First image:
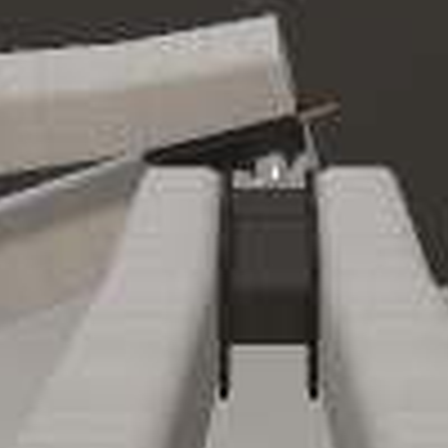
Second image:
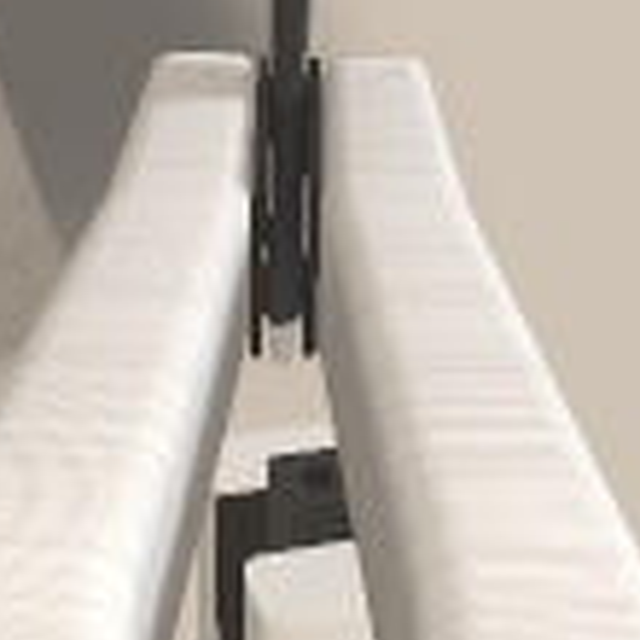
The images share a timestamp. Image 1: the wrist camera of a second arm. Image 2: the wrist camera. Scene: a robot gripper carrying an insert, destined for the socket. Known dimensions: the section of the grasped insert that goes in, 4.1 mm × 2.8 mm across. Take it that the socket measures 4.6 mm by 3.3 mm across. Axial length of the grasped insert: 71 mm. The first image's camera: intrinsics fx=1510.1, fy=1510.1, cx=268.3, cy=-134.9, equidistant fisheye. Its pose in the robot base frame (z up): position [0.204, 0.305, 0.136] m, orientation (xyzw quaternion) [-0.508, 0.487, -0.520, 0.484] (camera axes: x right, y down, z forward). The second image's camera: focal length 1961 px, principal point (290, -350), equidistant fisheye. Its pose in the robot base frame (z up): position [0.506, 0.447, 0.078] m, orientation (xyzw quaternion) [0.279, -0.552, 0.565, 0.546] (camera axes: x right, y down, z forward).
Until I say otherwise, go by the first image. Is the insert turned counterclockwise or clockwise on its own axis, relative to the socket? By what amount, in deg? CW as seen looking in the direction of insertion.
Can't tell exactly from this view: probably between 37° clockwise and 4° clockwise. I'd look again from closer, or from another side.
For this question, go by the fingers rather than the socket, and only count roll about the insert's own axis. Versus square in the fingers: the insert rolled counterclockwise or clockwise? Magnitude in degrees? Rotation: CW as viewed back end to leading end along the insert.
Hard to tell from this view: somewhere between 21° clockwise and 12° counterclockwise. I'd look again from closer, or from another side.
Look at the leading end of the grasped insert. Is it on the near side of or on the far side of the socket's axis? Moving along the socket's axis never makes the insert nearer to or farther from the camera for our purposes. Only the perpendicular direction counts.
far side
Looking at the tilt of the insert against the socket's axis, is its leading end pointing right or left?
right
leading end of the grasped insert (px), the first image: (272, 185)
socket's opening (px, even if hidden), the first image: (268, 214)
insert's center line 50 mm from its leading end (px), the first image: (260, 40)
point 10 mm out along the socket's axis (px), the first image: (268, 177)
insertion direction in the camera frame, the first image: [0.00, 0.25, -0.97]
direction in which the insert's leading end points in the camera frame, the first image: [0.04, 0.27, -0.96]
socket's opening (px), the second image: (315, 475)
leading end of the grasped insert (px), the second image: (282, 357)
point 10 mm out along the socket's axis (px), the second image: (316, 391)
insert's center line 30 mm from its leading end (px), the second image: (289, 72)
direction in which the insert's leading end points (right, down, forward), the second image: [-0.02, 0.97, 0.25]
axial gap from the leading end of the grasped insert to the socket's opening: 14.0 mm
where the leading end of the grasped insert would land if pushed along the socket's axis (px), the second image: (282, 477)
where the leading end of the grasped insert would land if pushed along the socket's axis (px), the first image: (272, 237)
